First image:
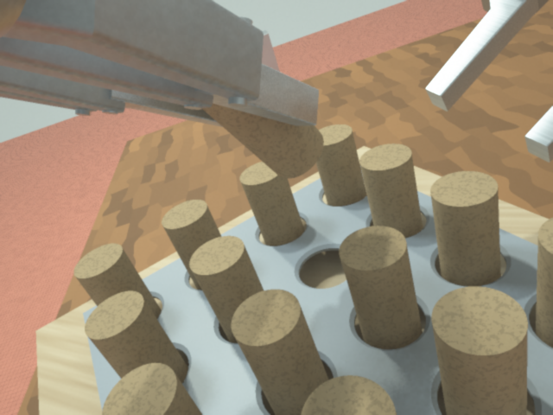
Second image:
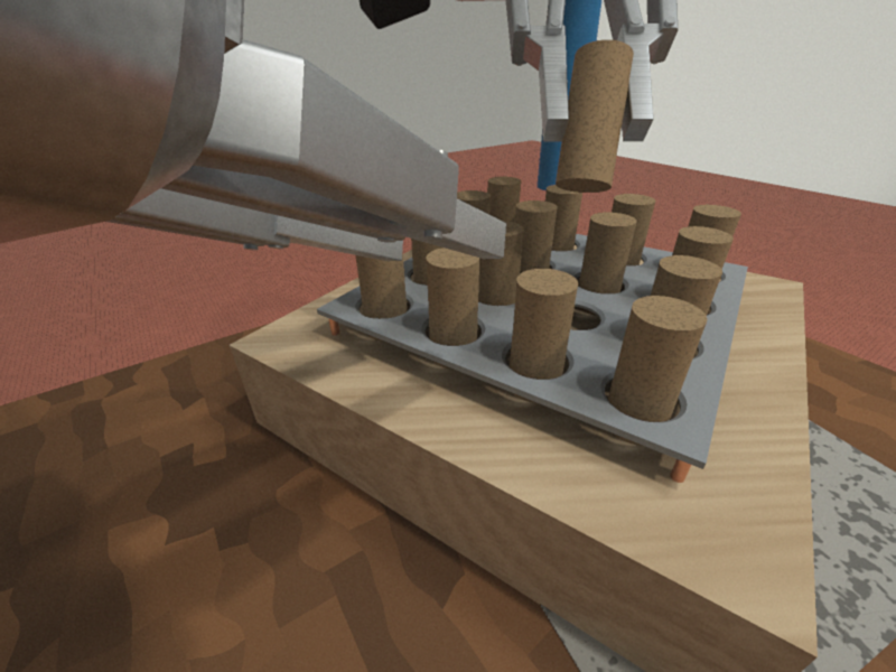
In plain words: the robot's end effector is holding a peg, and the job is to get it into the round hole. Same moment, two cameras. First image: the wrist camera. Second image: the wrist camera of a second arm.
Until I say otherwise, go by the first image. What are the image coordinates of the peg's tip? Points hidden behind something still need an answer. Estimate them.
x=297, y=152

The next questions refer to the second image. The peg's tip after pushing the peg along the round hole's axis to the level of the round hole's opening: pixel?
x=563, y=311

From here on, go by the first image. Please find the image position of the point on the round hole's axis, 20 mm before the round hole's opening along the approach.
x=316, y=234

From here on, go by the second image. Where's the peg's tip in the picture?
x=582, y=186

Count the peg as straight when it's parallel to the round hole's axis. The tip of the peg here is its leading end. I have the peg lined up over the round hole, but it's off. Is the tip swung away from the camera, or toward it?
Toward the camera.

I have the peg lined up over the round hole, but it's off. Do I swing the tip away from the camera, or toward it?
Away from the camera.

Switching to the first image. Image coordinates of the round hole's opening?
x=325, y=265

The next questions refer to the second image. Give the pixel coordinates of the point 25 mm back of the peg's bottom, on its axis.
x=592, y=128

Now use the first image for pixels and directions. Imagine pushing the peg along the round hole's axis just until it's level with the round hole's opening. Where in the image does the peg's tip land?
x=333, y=269

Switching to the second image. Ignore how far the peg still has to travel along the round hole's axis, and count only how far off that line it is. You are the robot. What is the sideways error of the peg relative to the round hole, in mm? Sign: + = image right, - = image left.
-5.5 mm

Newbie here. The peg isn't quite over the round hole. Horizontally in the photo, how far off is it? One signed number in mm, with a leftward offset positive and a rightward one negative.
+5.5 mm

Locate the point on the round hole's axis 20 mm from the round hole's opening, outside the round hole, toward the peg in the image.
x=579, y=280

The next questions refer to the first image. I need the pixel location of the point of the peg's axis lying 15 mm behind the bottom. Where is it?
x=276, y=131

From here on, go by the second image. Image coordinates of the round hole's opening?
x=573, y=314

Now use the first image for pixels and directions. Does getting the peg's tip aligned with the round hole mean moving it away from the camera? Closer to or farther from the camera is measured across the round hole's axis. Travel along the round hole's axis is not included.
yes

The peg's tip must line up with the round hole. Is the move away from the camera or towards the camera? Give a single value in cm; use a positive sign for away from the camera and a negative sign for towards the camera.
0.48

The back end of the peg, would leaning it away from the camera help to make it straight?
Yes
